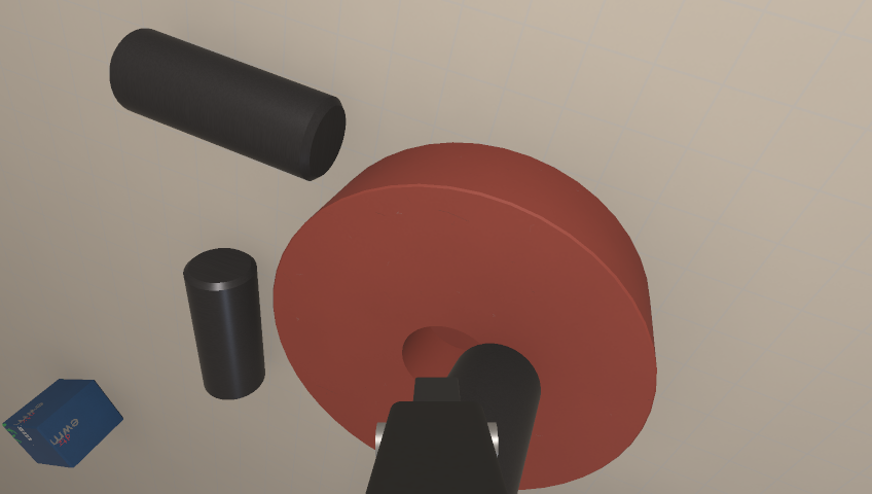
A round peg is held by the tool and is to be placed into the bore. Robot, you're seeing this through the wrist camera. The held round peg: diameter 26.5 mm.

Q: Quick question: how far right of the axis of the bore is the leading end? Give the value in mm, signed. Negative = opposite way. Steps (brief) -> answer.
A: Leading end at (496, 381), bore at (447, 363)
Gap along the axis ≈ 3.4 mm
Pushed straight in, it lands at (498, 373)
Its miss has a component of 52.2 px right
Scale that way ≈ 3.27 px/mm
Offset = 52.2 / 3.27 = 16.0 mm
Answer: 16.0
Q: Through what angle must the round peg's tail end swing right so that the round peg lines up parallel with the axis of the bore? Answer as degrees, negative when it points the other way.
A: 5
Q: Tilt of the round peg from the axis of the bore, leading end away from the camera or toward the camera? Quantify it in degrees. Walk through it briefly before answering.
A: Leading end at (496, 381)
10 mm back along its center line: (489, 399)
If it were straight, that would be at (489, 407)
The difference has a component of 6.5 px toward the camera
At about 2.38 px/mm, that's 6.5 / 2.38 = 2.7 mm
Its tail end leans asin(2.7 / 10) = 16° that way, so its leading end points away from the camera
Answer: away, 16 degrees
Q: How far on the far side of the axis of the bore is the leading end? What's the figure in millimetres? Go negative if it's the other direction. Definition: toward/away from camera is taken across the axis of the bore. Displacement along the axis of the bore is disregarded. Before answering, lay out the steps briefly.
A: Leading end at (496, 381), bore at (447, 363)
Gap along the axis ≈ 3.4 mm
Pushed straight in, it lands at (498, 373)
Its miss has a component of 8.8 px toward the camera
Scale that way ≈ 2.27 px/mm
Offset = 8.8 / 2.27 = 3.9 mm
Answer: -3.9
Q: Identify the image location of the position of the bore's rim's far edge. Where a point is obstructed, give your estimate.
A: (438, 394)
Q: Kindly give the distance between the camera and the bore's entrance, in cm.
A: 15.9 cm
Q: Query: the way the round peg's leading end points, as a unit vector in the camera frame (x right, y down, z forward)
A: [0.32, -0.23, 0.92]
